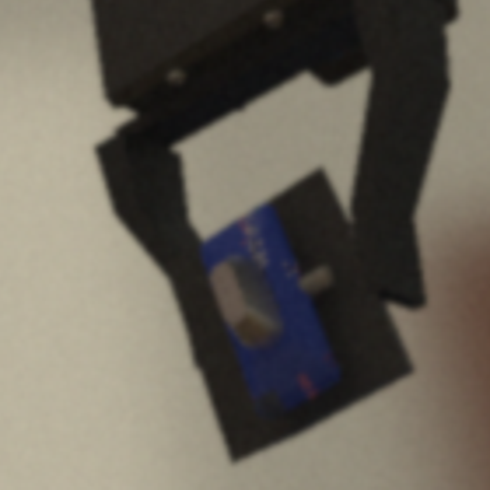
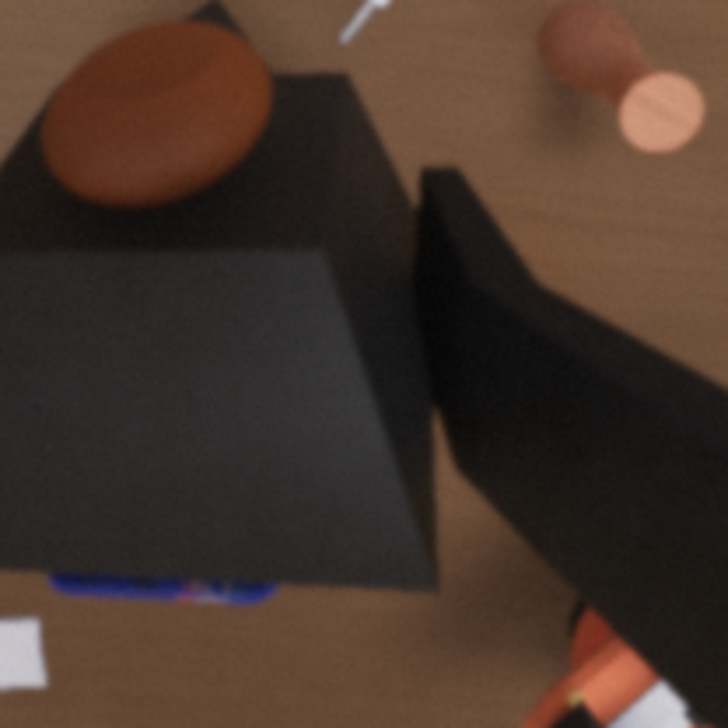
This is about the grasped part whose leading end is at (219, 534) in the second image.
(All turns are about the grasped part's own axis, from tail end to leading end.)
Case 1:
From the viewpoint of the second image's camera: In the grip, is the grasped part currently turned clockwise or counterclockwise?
clockwise
